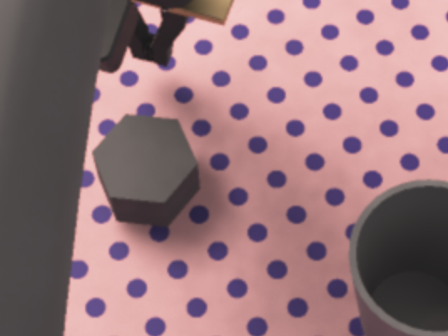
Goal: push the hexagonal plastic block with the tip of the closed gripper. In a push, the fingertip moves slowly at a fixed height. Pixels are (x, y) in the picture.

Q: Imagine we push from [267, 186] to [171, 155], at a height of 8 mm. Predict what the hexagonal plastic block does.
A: It slides, and turns counterclockwise by about 30° (seen from above).

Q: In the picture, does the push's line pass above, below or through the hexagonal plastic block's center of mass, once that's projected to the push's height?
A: Above it

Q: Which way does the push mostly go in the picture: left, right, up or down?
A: left
